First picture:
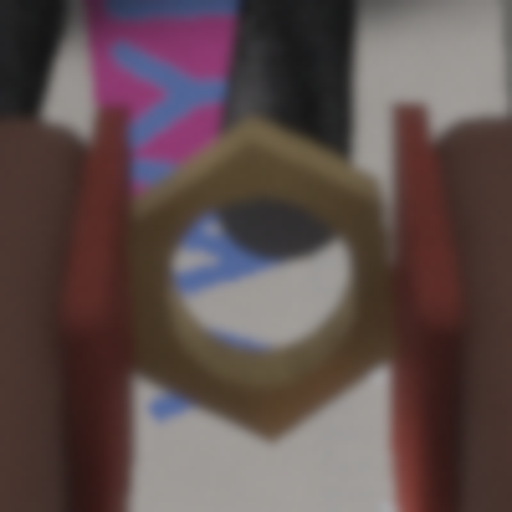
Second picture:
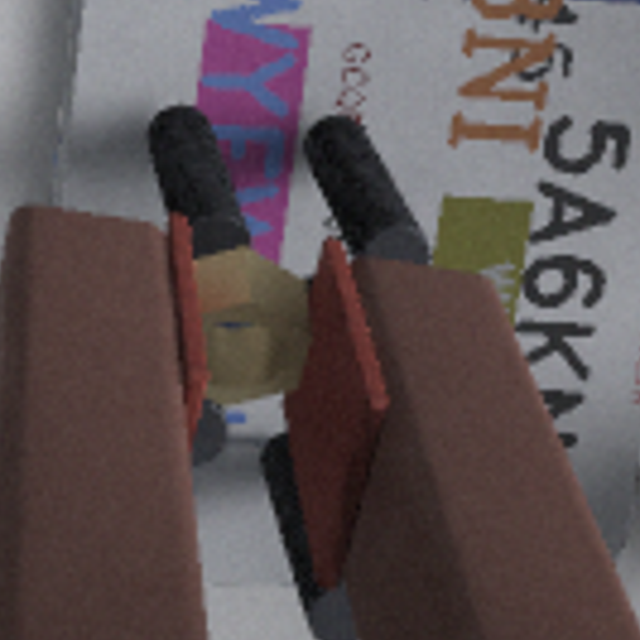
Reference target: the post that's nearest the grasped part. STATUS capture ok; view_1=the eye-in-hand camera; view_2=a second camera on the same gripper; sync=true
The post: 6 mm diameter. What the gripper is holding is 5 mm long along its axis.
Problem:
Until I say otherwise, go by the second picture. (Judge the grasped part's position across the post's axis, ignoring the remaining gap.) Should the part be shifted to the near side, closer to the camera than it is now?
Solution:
Yes

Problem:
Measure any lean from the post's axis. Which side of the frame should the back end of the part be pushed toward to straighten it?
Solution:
Right

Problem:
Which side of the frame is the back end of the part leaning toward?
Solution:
Left

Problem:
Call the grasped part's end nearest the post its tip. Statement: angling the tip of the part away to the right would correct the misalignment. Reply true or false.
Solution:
false

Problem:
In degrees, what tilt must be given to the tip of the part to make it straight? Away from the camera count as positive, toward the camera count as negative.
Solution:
+15.3°

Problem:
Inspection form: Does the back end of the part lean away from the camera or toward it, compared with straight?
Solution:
The back end leans 15.3° away from the camera.
